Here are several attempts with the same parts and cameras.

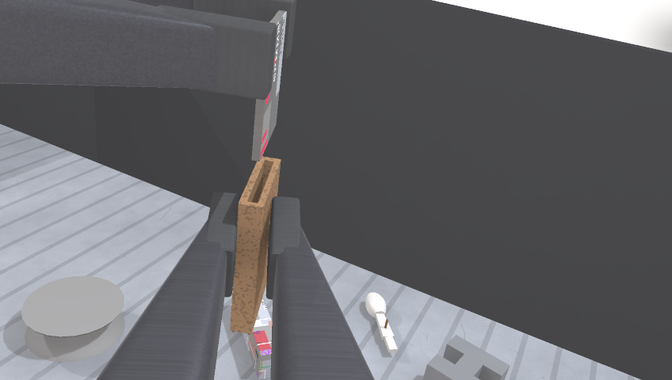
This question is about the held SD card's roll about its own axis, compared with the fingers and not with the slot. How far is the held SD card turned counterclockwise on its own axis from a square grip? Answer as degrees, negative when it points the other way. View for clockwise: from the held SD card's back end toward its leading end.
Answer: 0

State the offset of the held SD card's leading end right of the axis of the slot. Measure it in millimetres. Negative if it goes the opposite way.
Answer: 0.0

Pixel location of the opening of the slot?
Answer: [261, 179]

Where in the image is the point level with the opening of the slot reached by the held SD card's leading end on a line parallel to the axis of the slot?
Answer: [261, 179]

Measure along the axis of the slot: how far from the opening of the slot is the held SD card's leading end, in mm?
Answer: 11.6 mm

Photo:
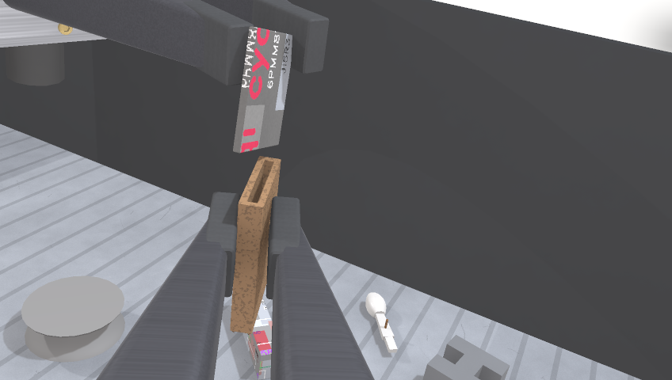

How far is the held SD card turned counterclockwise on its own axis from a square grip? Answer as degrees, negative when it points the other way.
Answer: +26

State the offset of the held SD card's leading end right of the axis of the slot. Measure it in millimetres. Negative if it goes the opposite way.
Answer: -1.8

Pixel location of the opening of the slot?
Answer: [261, 179]

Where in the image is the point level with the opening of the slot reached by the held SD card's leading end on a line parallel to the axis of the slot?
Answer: [255, 168]

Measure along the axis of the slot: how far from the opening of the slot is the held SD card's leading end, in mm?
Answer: 6.5 mm

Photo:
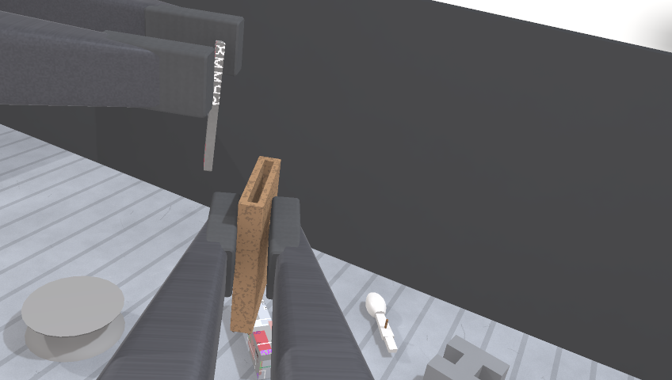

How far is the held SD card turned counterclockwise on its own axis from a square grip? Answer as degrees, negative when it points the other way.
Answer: +14

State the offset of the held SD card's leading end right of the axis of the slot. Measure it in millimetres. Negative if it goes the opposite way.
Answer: -14.7

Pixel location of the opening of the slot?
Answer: [261, 179]

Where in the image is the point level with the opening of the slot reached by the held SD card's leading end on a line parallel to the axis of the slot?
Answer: [207, 171]

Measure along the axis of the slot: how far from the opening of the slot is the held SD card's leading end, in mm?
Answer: 3.3 mm

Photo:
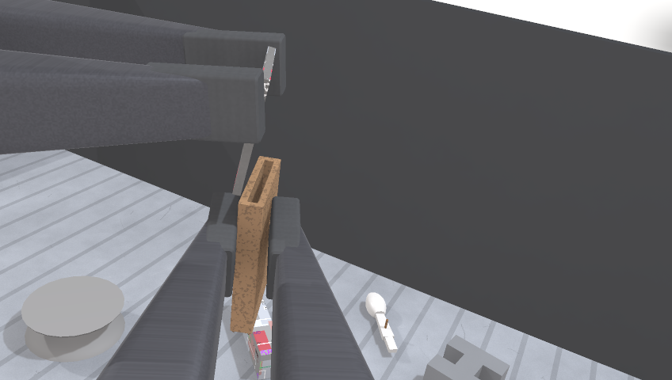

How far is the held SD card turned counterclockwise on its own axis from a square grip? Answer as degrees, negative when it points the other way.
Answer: +7

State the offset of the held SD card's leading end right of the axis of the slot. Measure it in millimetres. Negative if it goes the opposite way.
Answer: -5.5

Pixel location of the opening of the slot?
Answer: [261, 179]

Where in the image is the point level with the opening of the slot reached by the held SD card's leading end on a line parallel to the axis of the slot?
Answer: [240, 181]

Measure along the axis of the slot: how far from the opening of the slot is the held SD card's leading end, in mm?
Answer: 2.7 mm

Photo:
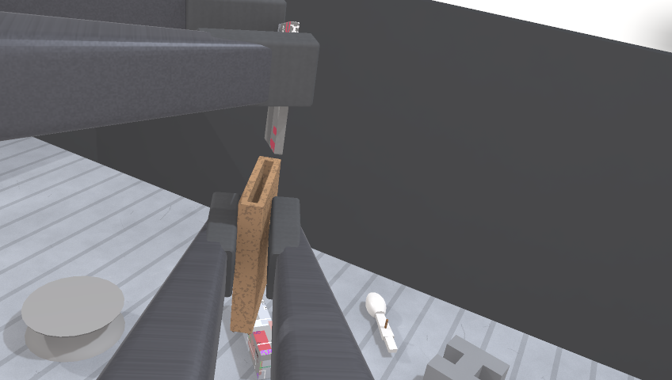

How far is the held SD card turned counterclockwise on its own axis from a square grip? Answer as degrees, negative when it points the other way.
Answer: -8

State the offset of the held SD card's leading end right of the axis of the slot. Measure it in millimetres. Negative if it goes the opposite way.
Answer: +2.2

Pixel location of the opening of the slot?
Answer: [261, 179]

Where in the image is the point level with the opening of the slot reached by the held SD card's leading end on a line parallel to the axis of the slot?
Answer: [269, 181]

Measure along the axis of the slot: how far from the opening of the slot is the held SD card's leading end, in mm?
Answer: 10.6 mm

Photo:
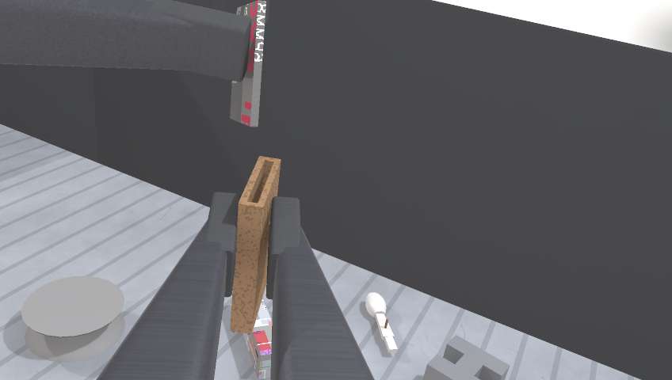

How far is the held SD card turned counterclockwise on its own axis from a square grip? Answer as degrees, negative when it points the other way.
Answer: +28

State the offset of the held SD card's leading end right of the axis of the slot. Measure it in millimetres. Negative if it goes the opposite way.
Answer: -6.2

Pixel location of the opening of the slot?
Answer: [261, 179]

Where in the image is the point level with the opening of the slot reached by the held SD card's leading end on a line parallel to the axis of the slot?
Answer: [240, 159]

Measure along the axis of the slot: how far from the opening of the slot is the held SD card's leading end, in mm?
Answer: 11.6 mm
